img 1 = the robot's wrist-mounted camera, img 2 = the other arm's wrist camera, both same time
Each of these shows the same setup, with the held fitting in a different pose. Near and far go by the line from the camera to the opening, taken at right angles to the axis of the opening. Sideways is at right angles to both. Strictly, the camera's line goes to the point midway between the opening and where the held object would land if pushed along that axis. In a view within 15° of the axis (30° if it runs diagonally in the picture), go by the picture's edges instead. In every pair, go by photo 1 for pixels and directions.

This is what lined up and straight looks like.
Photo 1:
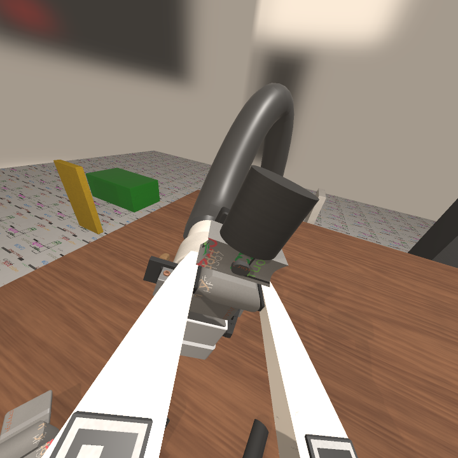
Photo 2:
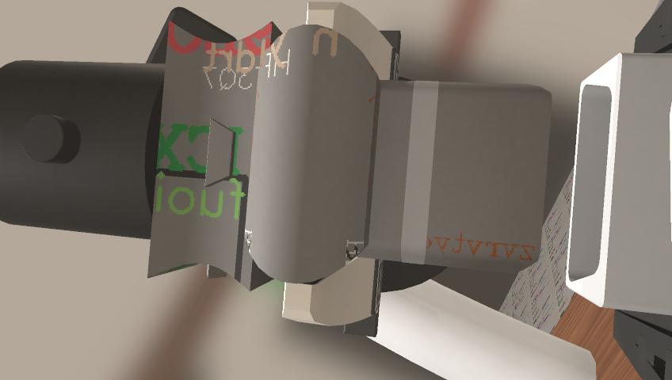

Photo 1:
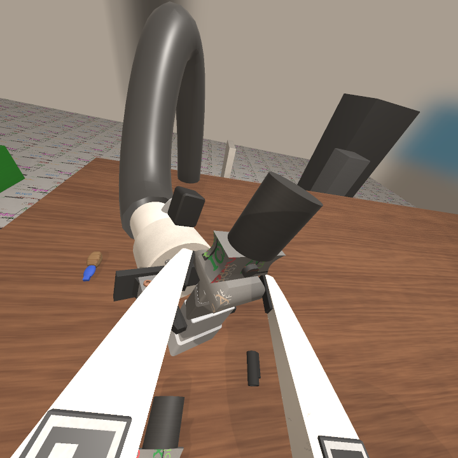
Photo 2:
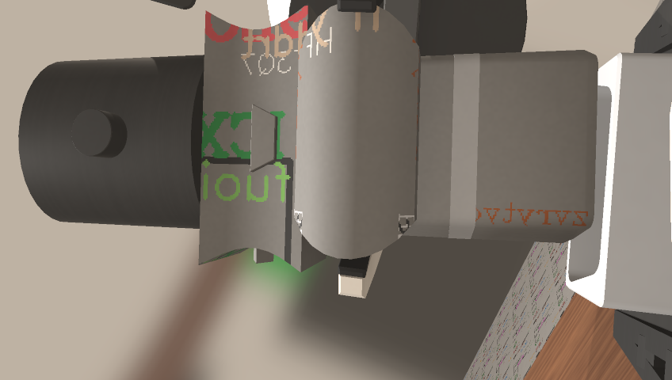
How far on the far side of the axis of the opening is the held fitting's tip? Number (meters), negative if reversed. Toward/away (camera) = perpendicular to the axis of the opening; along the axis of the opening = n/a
-0.0048

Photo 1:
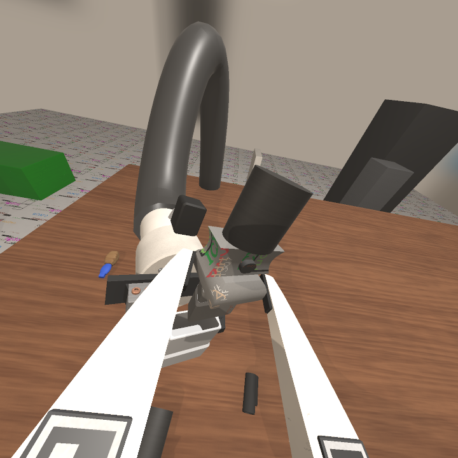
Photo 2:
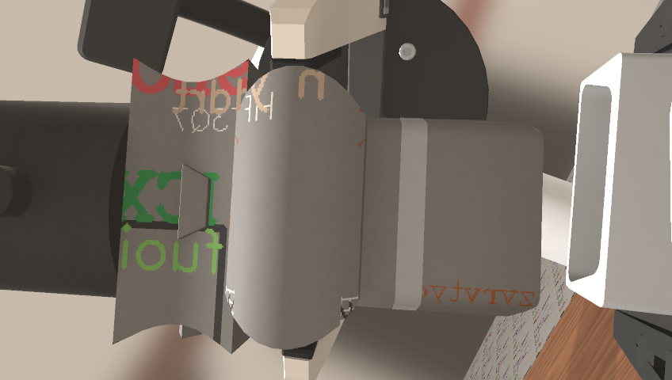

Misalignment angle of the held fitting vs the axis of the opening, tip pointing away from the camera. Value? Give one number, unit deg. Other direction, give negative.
-5

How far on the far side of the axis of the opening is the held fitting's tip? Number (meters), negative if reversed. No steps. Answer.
+0.0060

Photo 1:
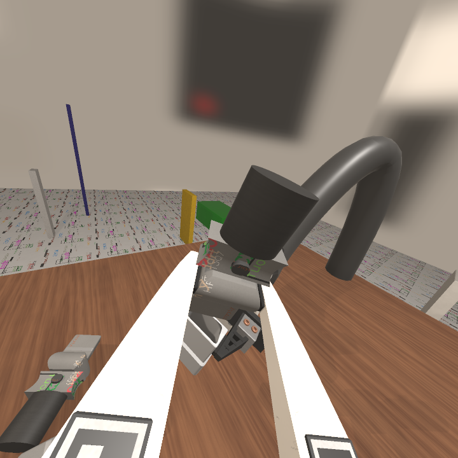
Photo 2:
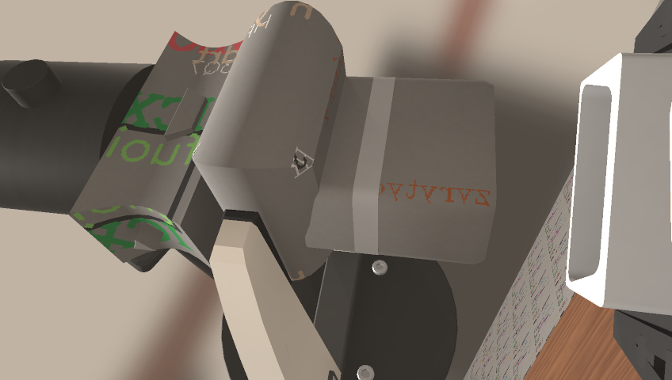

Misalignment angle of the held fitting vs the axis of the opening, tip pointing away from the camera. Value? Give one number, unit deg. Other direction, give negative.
0
